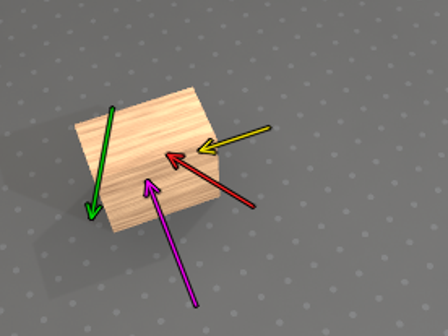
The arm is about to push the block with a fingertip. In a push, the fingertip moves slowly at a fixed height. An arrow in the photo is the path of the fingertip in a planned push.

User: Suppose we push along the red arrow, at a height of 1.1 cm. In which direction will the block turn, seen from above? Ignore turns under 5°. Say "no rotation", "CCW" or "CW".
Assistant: CCW

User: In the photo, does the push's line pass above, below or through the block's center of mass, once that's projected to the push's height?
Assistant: Above it

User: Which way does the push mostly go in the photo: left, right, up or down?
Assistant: left

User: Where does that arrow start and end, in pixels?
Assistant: From [253, 206] to [168, 154]
